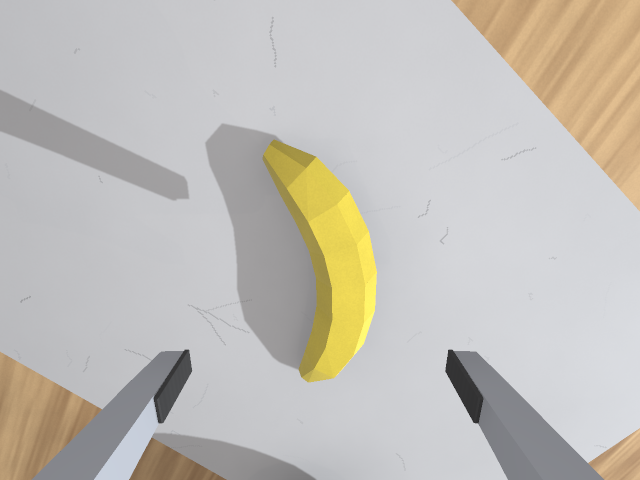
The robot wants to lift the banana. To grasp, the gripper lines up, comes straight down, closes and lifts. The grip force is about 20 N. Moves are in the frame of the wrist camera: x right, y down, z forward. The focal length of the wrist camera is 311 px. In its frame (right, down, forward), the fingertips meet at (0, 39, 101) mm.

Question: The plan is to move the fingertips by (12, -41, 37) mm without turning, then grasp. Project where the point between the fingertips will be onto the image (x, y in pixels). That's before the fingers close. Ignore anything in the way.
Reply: (345, 236)

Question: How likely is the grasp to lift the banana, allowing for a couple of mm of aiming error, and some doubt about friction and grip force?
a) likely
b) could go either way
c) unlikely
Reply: a
